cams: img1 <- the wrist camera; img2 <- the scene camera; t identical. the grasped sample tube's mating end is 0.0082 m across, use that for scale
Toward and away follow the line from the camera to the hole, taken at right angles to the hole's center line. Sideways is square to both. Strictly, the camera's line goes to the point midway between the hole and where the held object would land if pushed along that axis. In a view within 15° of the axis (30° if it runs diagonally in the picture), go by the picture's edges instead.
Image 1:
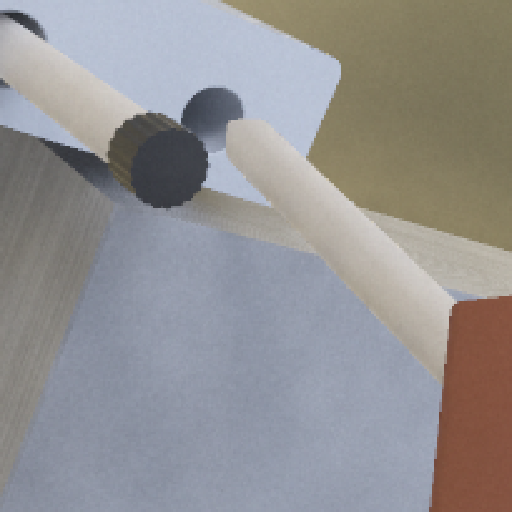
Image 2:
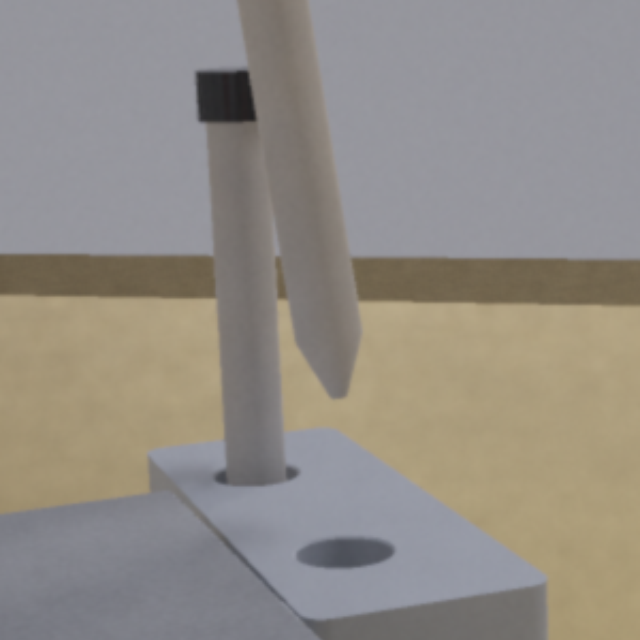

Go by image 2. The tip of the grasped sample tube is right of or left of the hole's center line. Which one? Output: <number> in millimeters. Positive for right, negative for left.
0.2
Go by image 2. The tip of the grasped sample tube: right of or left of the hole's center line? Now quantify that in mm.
Right, 0.2 mm
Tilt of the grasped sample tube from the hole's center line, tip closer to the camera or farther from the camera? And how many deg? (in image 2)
Closer, 2.2°
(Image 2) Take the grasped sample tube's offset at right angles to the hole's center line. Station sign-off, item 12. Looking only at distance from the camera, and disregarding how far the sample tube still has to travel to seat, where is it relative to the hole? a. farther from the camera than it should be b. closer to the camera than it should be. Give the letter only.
a
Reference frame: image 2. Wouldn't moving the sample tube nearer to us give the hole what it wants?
Yes
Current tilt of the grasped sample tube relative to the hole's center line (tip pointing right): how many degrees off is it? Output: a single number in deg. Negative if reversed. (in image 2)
6.8
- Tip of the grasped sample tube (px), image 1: (233, 126)
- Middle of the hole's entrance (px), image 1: (213, 121)
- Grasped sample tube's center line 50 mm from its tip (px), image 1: (376, 270)
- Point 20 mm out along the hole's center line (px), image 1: (271, 158)
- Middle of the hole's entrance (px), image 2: (344, 551)
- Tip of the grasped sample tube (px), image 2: (338, 397)
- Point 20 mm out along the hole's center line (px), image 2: (337, 387)
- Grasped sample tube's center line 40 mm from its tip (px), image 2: (283, 65)
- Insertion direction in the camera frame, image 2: [0.04, 0.97, 0.22]
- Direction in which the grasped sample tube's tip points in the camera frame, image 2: [0.16, 0.97, 0.18]
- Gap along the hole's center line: 17.1 mm
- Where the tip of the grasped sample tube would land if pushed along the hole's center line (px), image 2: (344, 532)
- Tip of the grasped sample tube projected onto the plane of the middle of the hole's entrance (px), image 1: (184, 95)
